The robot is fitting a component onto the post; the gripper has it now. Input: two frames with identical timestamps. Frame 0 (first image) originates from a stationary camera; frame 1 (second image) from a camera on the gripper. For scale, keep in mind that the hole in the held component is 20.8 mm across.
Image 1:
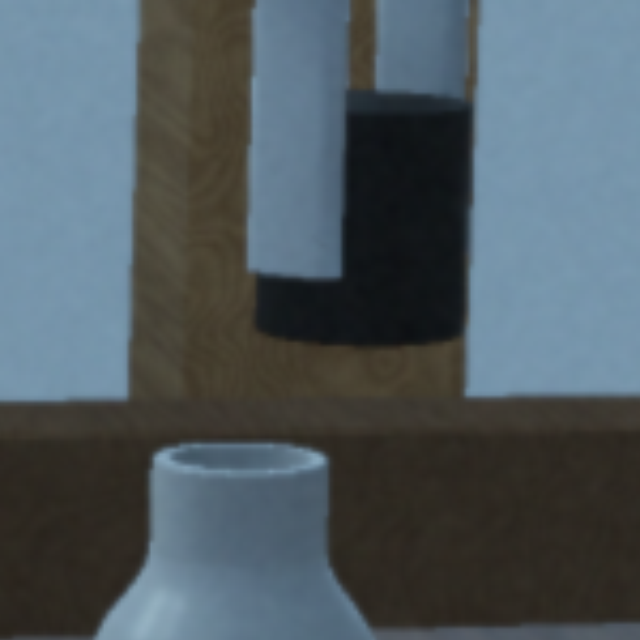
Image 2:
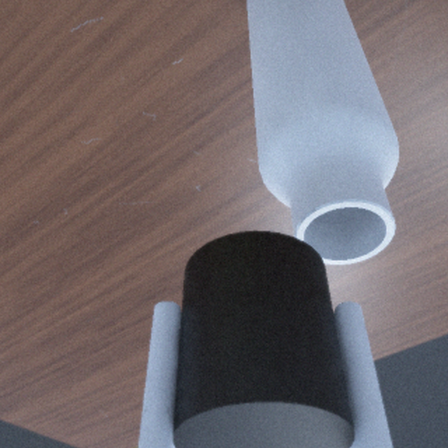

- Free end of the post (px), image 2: (344, 235)
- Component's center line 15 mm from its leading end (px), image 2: (259, 362)
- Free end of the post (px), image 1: (241, 457)
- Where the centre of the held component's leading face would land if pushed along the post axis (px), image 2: (251, 220)
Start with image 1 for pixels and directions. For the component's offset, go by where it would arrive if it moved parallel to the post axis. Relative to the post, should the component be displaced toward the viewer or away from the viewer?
Toward the viewer
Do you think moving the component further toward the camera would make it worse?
No
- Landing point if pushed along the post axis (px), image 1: (356, 438)
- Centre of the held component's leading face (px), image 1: (360, 330)
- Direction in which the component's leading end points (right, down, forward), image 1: [-0.05, 0.99, 0.10]
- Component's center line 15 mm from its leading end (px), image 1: (364, 196)
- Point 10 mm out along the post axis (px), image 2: (354, 279)
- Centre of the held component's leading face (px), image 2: (254, 275)
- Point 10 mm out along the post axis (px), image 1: (244, 366)
